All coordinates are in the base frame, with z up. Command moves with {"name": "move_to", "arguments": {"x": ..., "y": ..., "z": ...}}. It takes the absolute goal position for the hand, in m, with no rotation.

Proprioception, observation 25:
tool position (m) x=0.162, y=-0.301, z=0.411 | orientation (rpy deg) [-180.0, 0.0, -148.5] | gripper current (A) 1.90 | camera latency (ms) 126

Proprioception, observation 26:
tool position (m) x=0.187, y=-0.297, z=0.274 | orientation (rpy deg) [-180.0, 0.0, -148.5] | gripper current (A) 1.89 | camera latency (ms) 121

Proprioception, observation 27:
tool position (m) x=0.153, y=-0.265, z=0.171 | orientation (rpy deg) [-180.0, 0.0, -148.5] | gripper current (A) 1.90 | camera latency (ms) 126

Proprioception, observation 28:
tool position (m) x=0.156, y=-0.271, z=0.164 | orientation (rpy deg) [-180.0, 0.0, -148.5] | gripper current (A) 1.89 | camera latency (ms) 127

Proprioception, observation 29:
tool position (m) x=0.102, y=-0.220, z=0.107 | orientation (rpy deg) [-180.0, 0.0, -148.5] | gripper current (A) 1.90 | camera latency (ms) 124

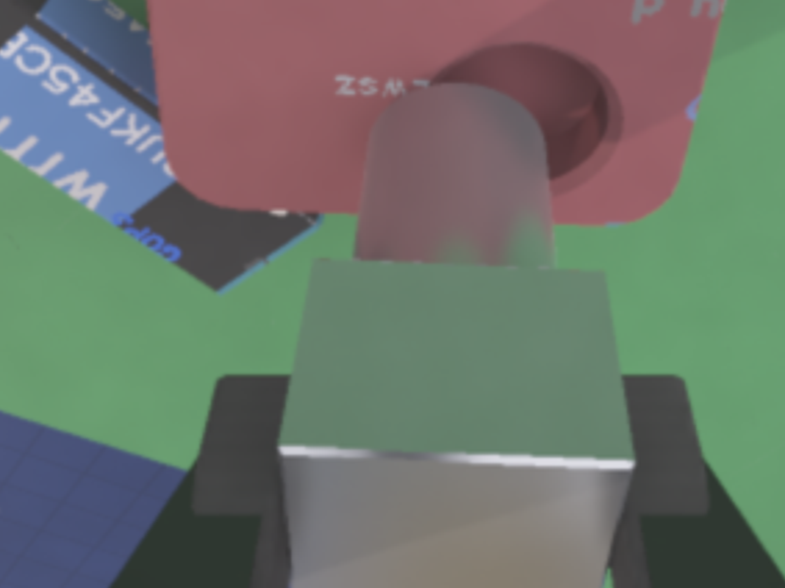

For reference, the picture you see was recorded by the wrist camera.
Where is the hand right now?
x=0.102, y=-0.220, z=0.107

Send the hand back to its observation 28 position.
{"name": "move_to", "arguments": {"x": 0.156, "y": -0.271, "z": 0.164}}

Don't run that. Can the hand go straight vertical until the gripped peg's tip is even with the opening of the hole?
{"name": "move_to", "arguments": {"x": 0.102, "y": -0.220, "z": 0.105}}
